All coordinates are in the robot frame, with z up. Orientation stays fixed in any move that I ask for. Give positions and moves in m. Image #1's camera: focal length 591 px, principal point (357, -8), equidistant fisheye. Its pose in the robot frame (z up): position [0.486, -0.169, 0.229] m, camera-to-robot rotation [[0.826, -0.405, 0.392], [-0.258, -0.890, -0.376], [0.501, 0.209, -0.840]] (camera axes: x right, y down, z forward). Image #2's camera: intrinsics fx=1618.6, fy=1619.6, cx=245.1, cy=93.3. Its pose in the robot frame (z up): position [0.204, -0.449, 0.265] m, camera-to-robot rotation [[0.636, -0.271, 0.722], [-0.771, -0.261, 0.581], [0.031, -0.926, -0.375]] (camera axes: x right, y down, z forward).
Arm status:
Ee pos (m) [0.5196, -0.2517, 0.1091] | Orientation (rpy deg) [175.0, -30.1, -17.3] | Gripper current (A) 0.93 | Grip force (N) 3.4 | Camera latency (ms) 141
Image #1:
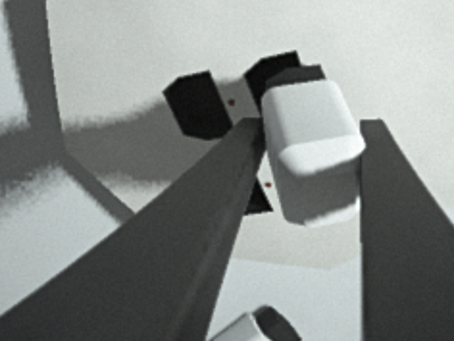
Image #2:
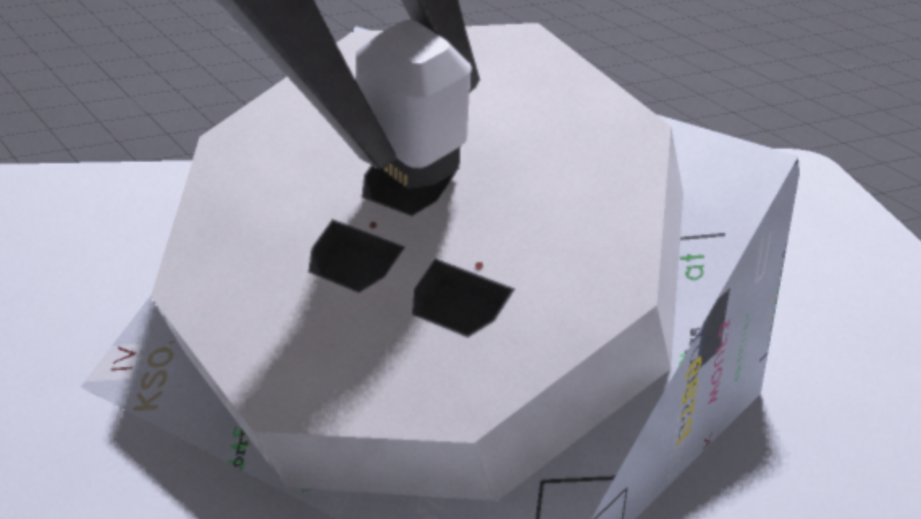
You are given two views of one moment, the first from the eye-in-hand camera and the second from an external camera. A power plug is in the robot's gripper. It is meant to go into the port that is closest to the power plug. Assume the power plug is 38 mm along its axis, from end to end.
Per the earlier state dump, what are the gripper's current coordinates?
[0.5196, -0.2517, 0.1091]

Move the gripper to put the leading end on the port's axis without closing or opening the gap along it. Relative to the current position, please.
[-0.0035, 0.0008, -0.0021]

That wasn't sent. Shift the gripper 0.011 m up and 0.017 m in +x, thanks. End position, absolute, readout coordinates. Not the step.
[0.5366, -0.2517, 0.1201]
